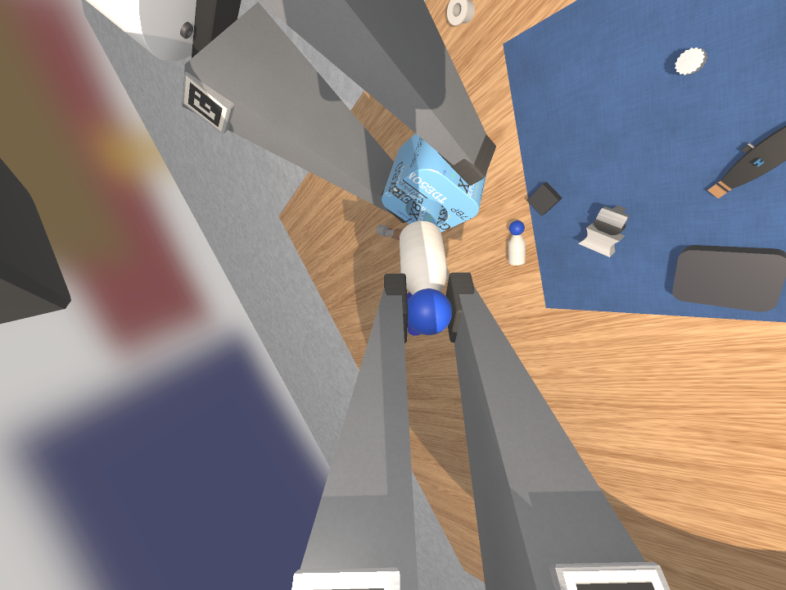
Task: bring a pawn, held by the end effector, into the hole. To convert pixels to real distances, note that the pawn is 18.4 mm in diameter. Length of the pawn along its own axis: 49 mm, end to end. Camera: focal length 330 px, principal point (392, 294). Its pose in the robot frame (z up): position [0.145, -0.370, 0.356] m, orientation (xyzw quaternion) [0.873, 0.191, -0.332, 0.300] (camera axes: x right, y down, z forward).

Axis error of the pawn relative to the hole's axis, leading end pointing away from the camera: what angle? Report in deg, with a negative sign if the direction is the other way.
+22
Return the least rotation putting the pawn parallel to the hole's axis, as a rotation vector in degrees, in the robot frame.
[14, -14, -17]
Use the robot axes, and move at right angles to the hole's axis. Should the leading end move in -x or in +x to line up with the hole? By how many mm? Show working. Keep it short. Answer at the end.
Move right ≈ -0.4 mm, along [0.84, -0.06, -0.54]
Move away from the camera ≈ -6.5 mm, along [-0.30, -0.88, -0.37]
x: -0.4 × 0.84 + -6.5 × -0.3 = 1.6 mm
Answer: +x, 1.6 mm
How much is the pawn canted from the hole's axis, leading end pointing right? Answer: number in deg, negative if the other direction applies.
-14
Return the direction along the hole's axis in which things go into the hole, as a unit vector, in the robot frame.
[-0.45, 0.48, -0.75]
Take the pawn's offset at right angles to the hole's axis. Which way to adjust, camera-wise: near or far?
Near.
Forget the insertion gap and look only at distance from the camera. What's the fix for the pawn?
Move it toward the camera.
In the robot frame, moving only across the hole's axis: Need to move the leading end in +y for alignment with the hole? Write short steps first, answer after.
Move right ≈ -0.4 mm, along [0.84, -0.06, -0.54]
Move away from the camera ≈ -6.5 mm, along [-0.30, -0.88, -0.37]
y: -0.4 × -0.06 + -6.5 × -0.88 = 5.7 mm
Answer: Yes
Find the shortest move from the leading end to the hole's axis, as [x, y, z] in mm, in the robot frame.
[1.6, 5.8, 2.7]
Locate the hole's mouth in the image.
(426, 212)
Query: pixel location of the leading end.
(420, 237)
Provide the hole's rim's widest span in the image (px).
43 px
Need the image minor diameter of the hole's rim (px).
26 px
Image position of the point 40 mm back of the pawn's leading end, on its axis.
(428, 309)
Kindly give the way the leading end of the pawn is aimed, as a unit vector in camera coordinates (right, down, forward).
[-0.02, -0.75, 0.66]
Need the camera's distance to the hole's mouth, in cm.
14.6 cm
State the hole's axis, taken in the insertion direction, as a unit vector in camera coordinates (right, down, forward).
[0.27, -0.90, 0.35]
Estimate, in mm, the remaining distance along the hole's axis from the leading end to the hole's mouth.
8.8 mm
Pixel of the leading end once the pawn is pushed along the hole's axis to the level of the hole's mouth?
(425, 221)
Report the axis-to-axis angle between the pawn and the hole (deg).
26°
